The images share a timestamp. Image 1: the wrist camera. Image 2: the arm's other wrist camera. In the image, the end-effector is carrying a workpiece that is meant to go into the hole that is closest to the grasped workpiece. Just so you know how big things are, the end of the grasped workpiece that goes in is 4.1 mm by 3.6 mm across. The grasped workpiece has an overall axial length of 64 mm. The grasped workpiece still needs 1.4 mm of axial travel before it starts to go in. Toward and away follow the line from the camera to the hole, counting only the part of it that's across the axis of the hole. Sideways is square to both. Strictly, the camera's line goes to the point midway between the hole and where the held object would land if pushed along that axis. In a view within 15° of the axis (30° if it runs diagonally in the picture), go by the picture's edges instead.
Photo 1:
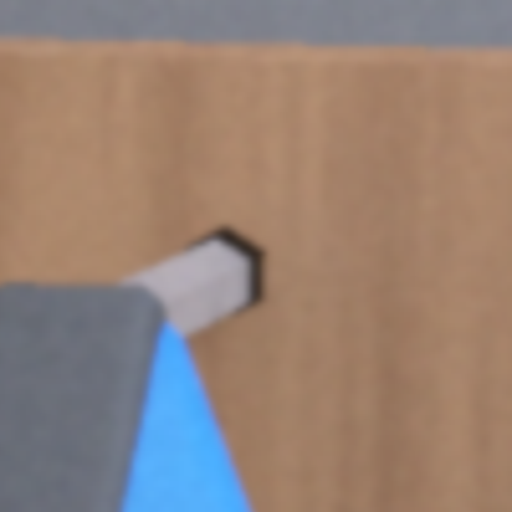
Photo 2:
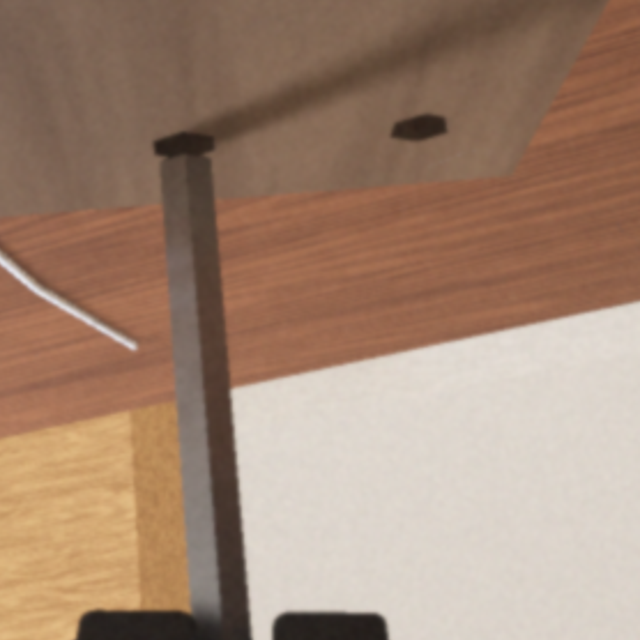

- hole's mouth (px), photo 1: x=224, y=273
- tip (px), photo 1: x=216, y=279
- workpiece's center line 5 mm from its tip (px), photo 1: x=186, y=294
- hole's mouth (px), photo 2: x=184, y=145
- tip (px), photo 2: x=185, y=162
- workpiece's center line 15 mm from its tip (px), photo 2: x=202, y=372
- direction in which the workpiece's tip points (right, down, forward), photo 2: [-0.11, -0.92, 0.36]
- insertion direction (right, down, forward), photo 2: [-0.11, -0.92, 0.36]
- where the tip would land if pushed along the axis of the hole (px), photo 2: x=184, y=145
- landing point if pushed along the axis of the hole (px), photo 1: x=223, y=275
